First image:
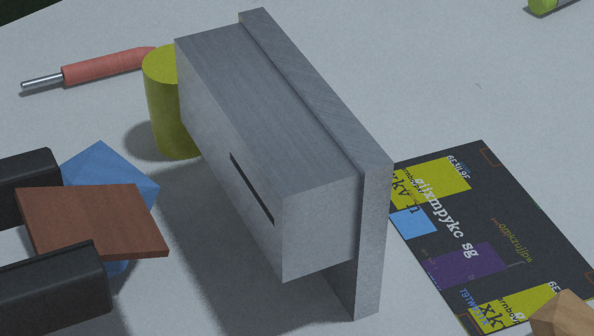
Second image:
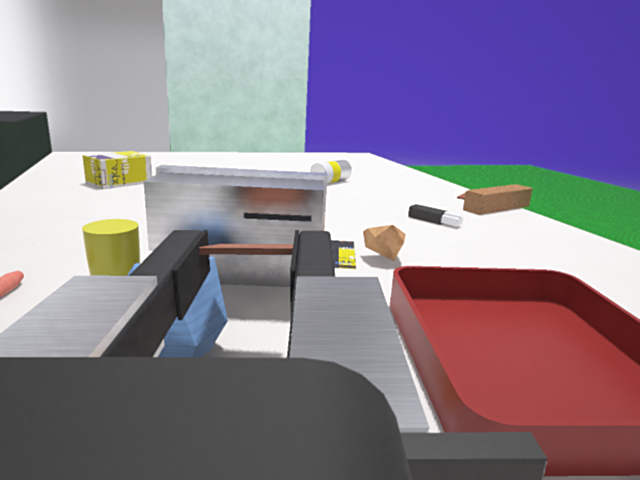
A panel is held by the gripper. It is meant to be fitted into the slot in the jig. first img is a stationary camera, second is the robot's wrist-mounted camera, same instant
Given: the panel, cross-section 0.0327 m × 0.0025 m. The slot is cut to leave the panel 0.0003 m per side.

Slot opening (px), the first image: [251, 187]
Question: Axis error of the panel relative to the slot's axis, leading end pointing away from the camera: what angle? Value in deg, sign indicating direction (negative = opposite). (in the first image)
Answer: 11.4
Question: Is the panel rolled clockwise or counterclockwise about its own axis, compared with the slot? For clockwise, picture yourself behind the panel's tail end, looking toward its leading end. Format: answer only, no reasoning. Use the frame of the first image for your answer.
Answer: Counterclockwise
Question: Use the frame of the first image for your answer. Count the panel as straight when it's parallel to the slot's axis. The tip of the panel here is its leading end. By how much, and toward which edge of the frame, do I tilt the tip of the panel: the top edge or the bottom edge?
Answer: 13.3° toward the top edge
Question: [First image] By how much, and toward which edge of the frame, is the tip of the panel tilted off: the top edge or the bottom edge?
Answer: 13.3° toward the bottom edge
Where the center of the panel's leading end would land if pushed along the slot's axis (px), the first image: [245, 189]
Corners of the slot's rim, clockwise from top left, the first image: [229, 151], [274, 219], [274, 226], [230, 158]
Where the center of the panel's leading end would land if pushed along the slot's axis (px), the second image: [267, 226]
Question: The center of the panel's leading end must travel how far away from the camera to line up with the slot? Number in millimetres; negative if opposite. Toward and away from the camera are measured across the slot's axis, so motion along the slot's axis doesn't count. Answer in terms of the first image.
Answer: -7
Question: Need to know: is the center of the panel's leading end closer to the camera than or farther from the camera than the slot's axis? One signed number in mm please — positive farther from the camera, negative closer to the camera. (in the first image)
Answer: 7
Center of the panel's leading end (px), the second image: [260, 246]
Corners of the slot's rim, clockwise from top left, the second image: [243, 212], [311, 215], [311, 221], [243, 218]
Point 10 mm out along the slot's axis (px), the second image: [275, 223]
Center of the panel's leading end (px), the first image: [151, 218]
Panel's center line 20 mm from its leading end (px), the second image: [253, 249]
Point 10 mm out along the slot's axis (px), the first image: [220, 197]
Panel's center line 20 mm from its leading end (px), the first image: [85, 222]
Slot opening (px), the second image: [277, 217]
